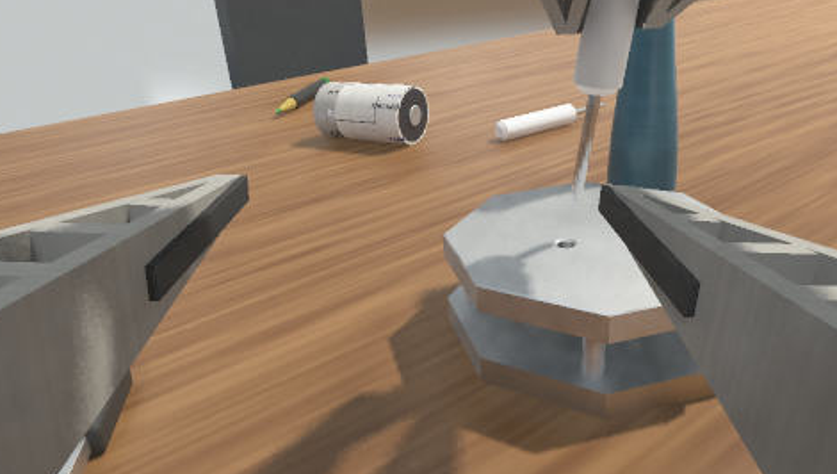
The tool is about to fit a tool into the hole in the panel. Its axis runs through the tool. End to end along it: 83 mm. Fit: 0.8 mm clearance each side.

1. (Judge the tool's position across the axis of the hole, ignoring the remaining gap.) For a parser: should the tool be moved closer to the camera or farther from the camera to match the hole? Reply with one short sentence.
It should be moved closer to the camera.
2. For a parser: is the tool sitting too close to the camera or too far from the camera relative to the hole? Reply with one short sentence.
It is too far from the camera.
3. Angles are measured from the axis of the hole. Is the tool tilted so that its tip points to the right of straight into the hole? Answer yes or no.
no
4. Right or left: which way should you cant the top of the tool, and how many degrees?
Left, 9 degrees
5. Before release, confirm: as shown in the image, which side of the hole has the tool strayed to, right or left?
Right
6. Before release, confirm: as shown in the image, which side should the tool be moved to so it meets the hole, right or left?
Left
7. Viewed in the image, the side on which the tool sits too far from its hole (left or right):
Right
